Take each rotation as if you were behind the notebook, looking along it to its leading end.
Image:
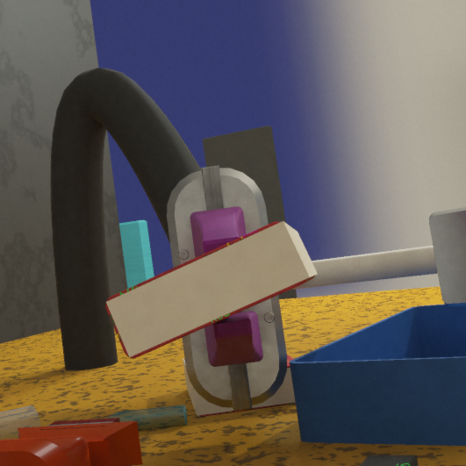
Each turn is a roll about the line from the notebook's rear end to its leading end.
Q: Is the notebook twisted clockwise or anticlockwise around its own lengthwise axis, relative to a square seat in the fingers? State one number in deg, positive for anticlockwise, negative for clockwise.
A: -17
